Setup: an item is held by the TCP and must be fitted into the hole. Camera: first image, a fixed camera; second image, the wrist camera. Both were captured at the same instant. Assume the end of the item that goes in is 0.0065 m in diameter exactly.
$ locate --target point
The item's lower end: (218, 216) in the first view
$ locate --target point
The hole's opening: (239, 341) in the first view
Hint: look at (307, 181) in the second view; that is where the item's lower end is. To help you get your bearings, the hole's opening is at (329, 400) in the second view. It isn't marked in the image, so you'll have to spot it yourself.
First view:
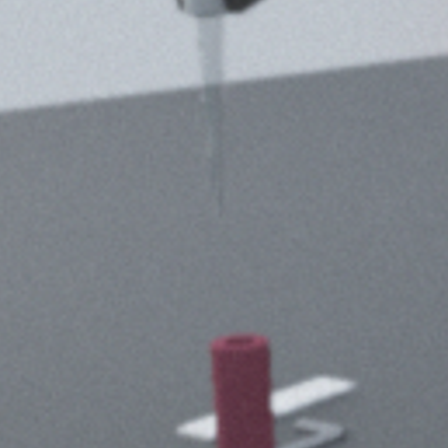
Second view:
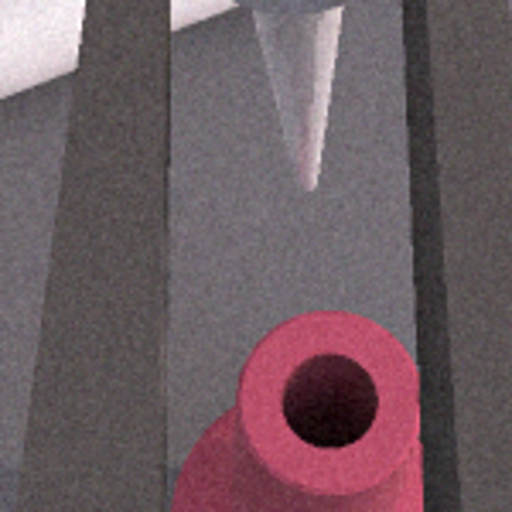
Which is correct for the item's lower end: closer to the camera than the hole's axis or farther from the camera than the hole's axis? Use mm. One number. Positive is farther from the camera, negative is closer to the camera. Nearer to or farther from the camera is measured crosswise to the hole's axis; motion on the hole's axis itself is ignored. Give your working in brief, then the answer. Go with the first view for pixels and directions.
The first view: bottom at (218, 216), hole at (239, 341)
The second view: bottom at (307, 181), hole at (329, 400)
Let g be the gap along the axis, d the offset away from the first view's camera, and s the offset to the right in the first view
s ≈ -3.1 mm
In the first view it looks 28.5 mm out along the axis: 0.97 g + 0.25 d = 28.5
In the second view it looks -3.8 mm across the axis (right is positive): 0.77 d - 0.63 s = -3.8
Solving: g = 31.3 mm, d = -7.5 mm
=> -7.5

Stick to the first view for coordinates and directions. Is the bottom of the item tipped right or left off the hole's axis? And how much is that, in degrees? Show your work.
Bottom at (218, 216)
30 mm back along its center line: (212, 85)
If it were straight, that would be at (210, 84)
The difference has a component of 2.7 px right
At about 4.46 px/mm, that's 2.7 / 4.46 = 0.6 mm
Its tail end leans asin(0.6 / 30) = 1° that way, so its bottom points left
=> left, 1 deg

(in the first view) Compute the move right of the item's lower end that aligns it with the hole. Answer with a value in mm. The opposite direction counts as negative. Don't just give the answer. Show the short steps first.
Bottom at (218, 216), hole at (239, 341)
Gap along the axis ≈ 31.4 mm
Pushed straight in, it lands at (226, 350)
Its miss has a component of 13.6 px left
Scale that way ≈ 4.32 px/mm
Offset = 13.6 / 4.32 = 3.1 mm
=> 3.1

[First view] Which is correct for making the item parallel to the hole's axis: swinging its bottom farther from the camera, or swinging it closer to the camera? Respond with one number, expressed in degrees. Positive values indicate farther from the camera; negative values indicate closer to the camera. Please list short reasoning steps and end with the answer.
If it were straight, the item would be seen about 78° from end-on
It's seen about 76° from end-on
Its tail end leans 78 - 76 = 2° closer to the camera, so its bottom points farther from the camera
=> -2
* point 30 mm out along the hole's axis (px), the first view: (232, 214)
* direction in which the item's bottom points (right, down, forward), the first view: [0.06, 0.96, 0.28]
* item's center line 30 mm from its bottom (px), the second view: (298, 24)
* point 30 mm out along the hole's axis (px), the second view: (346, 303)
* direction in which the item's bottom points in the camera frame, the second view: [0.05, 0.37, 0.93]
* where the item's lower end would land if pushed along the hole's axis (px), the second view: (294, 297)

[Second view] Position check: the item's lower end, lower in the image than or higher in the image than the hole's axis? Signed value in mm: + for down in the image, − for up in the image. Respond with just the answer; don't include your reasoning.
-7.8

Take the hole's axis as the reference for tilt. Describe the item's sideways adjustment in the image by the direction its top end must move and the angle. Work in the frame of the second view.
Right, 3°
